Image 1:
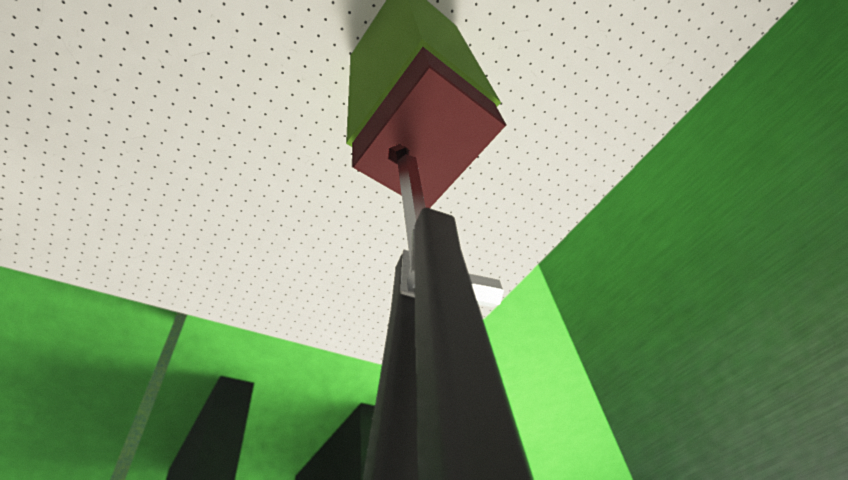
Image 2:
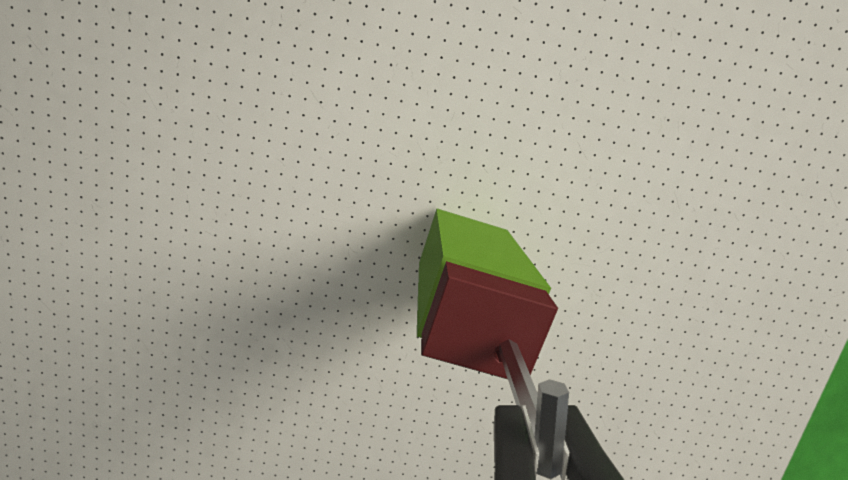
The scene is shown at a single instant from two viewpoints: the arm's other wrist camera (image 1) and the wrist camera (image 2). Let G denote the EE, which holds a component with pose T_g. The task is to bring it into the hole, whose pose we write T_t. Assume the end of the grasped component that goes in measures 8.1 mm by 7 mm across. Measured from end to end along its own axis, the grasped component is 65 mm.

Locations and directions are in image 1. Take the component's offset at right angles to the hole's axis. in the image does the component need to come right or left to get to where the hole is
left
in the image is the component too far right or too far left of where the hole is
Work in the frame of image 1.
too far right
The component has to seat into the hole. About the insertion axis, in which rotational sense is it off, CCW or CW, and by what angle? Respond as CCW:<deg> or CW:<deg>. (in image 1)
CCW:17
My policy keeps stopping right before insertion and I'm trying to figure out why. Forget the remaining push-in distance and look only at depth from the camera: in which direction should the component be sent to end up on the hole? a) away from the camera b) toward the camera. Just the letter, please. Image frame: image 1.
b
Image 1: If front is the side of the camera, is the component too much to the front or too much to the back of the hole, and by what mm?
Too much to the back, 3.1 mm.
